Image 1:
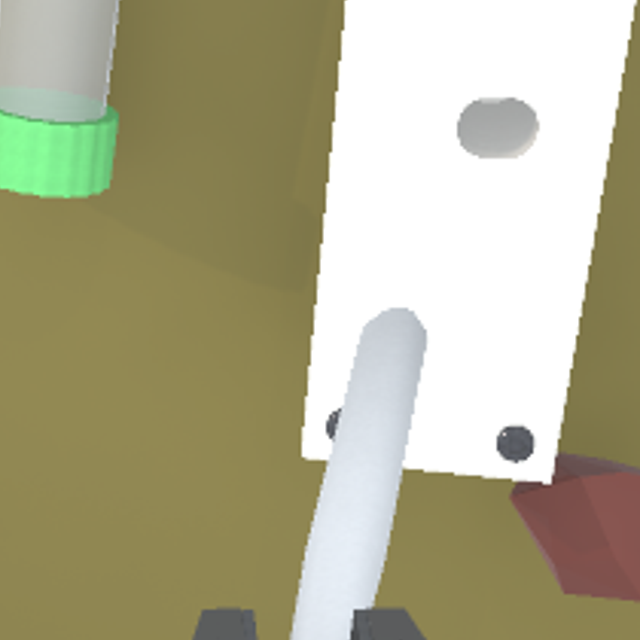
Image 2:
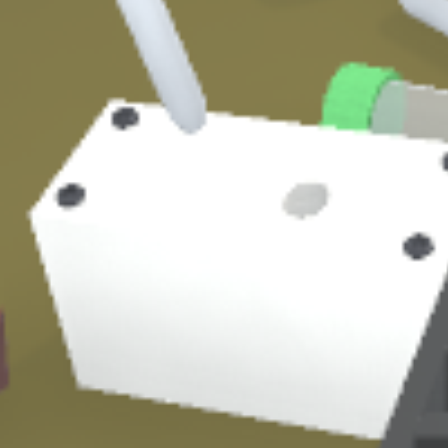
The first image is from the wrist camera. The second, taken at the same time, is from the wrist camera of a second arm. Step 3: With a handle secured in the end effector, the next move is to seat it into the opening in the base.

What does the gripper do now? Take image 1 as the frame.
Swing the handle's tail end 7° to the right and 14° toward the viewer, pivoting on its leading end. Turn it 14° clockwise, as seen from its tail end. Move the handle 13.6 mm to the right and 22.1 mm toward the viewer. Then slide it straight in.
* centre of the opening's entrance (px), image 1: (497, 128)
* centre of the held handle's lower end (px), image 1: (397, 320)
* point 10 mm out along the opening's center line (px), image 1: (501, 147)
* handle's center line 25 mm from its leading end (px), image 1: (371, 438)
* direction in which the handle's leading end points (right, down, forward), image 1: [0.26, -0.64, 0.72]
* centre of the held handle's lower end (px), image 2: (195, 126)
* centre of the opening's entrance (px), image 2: (306, 199)
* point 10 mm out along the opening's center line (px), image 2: (299, 155)
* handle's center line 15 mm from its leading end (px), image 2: (164, 55)
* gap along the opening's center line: 5.3 mm
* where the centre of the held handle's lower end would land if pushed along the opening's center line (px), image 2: (199, 149)
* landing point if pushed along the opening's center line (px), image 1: (398, 307)
